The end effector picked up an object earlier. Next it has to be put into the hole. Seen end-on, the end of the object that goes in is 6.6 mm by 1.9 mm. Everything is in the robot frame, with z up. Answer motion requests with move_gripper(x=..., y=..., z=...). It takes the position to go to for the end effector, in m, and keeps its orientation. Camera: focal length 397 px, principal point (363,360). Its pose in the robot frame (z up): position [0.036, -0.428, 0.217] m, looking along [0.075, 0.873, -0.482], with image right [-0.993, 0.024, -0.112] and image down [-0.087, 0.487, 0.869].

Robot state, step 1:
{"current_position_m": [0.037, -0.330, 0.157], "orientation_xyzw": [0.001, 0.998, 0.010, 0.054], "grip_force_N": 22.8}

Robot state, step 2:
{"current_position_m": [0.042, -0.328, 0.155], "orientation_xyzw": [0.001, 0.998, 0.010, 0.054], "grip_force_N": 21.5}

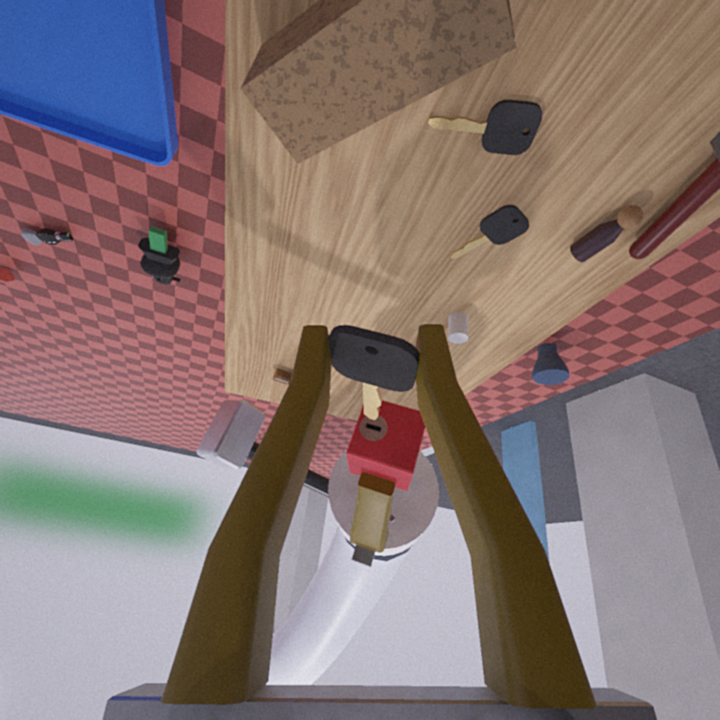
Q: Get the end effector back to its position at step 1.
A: move_gripper(x=0.037, y=-0.330, z=0.157)
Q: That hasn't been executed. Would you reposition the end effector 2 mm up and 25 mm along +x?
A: move_gripper(x=0.067, y=-0.328, z=0.157)
